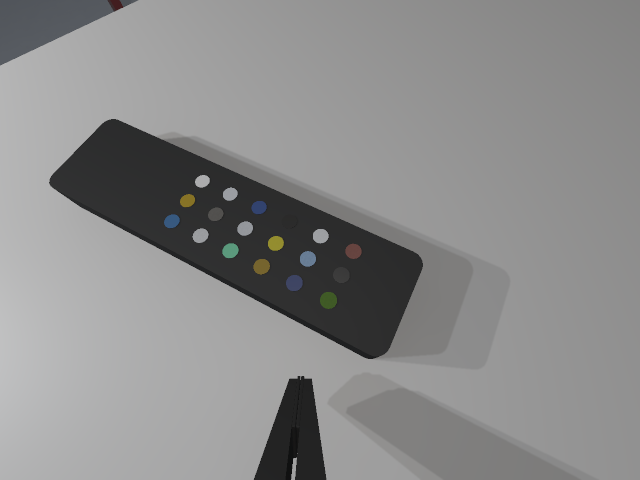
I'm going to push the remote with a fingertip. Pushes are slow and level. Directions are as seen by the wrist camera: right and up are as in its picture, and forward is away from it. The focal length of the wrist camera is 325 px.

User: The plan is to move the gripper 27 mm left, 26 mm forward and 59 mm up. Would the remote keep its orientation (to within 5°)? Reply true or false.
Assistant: false
